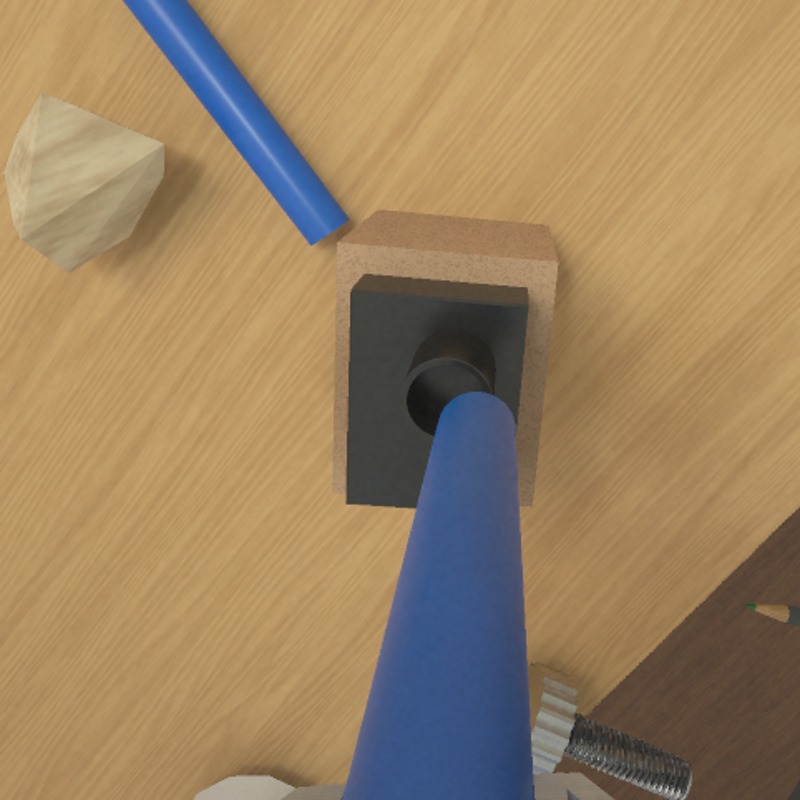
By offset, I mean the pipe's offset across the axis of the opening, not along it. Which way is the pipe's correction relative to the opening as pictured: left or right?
Left
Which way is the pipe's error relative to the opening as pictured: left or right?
Right
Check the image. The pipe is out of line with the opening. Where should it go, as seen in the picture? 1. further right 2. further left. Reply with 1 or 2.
2
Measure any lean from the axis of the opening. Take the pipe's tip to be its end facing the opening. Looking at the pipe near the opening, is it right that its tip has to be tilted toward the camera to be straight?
Yes
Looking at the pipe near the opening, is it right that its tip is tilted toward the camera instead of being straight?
No
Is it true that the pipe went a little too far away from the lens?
No
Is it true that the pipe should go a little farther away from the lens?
Yes
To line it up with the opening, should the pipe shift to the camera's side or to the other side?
the other side
